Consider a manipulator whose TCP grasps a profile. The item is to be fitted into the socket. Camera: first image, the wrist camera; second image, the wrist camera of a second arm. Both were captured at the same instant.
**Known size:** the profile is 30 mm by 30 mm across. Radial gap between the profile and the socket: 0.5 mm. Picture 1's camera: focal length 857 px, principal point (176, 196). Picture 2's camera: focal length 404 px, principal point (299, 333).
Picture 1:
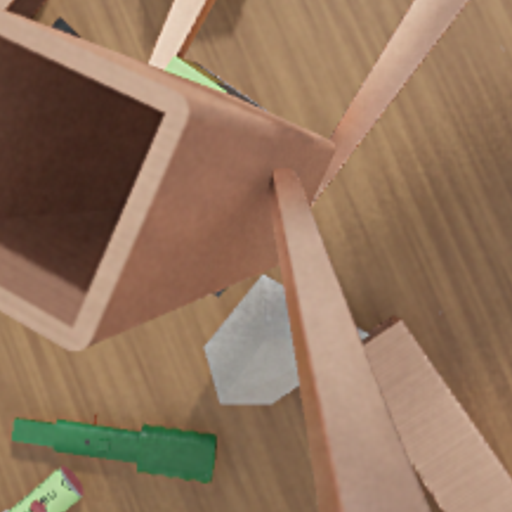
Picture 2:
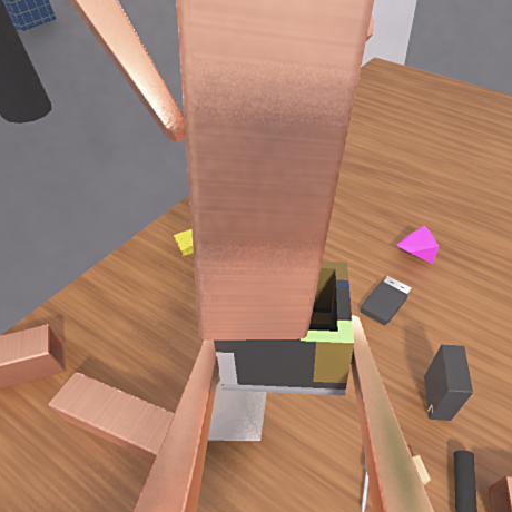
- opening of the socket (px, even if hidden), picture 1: (196, 177)
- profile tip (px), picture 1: (248, 178)
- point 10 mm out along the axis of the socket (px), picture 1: (185, 179)
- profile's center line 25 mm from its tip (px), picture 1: (217, 177)
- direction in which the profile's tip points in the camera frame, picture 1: [0.32, -0.01, 0.95]
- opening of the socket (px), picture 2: (287, 295)
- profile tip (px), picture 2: (251, 303)
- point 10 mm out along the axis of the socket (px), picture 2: (287, 269)
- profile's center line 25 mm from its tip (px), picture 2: (256, 229)
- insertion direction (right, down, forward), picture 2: [-0.02, 0.72, 0.70]
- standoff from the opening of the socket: 2 mm
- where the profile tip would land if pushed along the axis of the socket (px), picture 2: (252, 308)
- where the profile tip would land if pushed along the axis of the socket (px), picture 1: (250, 177)
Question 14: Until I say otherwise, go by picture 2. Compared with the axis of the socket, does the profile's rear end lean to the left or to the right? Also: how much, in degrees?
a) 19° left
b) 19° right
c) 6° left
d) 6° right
d
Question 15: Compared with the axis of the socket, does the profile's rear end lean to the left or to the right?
right
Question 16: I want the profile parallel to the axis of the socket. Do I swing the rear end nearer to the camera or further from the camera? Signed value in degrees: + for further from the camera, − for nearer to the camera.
1
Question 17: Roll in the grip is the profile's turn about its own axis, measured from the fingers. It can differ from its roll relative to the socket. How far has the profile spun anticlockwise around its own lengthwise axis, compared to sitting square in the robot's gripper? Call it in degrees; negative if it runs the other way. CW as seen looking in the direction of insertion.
-25
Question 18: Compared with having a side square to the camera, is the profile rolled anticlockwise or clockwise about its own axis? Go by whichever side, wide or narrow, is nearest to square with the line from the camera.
anticlockwise
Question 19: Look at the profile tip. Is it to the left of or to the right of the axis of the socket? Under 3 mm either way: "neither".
left
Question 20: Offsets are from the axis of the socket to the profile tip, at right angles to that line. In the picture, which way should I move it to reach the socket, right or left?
right
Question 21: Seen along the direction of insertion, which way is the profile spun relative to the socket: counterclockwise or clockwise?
It's spun counterclockwise.
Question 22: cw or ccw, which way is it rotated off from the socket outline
ccw
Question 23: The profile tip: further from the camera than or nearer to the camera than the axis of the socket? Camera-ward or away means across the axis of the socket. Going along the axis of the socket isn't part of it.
nearer
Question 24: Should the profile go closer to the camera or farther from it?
Farther
